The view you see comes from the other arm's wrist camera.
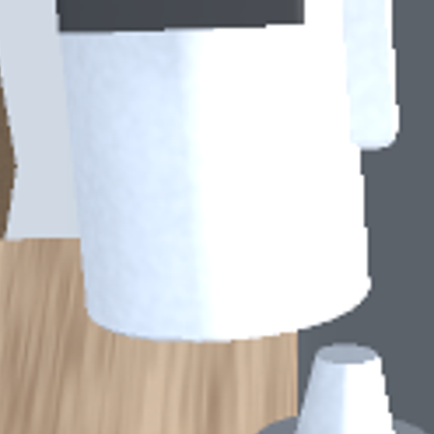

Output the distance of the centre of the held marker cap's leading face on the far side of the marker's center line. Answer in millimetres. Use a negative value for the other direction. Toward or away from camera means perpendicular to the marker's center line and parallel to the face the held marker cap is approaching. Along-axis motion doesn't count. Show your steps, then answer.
Leading end at x=228, y=300, marker at x=347, y=354
Gap along the axis ≈ 4.2 mm
Pushed straight on, it lands at x=227, y=366
Its miss has a component of 14.6 px to the near side
Scale that way ≈ 5.27 px/mm
Offset = 14.6 / 5.27 = 2.8 mm
So: -2.8
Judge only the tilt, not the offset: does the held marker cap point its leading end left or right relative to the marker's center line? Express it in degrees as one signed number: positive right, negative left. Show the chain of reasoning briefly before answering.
Leading end at x=228, y=300
10 mm back along its center line: x=215, y=138
If it were straight, that would be at x=231, y=138
The difference has a component of 16.3 px left
At about 16.81 px/mm, that's 16.3 / 16.81 = 1.0 mm
Its tail end leans asin(1.0 / 10) = 6° that way, so its leading end points right
So: +6
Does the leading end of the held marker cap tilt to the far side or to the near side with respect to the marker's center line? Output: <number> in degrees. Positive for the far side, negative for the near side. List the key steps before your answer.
If it were straight, the held marker cap would be seen about 73° from end-on
It's seen about 74° from end-on
Its tail end leans 74 - 73 = 1° to the far side, so its leading end points to the near side
So: -1
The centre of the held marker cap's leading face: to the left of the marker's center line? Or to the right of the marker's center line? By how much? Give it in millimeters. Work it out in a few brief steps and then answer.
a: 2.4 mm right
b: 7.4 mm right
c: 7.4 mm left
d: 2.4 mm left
Leading end at x=228, y=300, marker at x=347, y=354
Gap along the axis ≈ 4.2 mm
Pushed straight on, it lands at x=227, y=366
Its miss has a component of 119.6 px left
Scale that way ≈ 16.19 px/mm
Offset = 119.6 / 16.19 = 7.4 mm
So: c
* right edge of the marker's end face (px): x=378, y=355
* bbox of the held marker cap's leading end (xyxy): [87, 262, 368, 343]
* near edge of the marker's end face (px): x=348, y=364
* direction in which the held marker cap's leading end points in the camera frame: [0.07, 0.98, 0.18]
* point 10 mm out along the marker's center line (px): x=352, y=199
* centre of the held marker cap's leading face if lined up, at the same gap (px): x=349, y=289
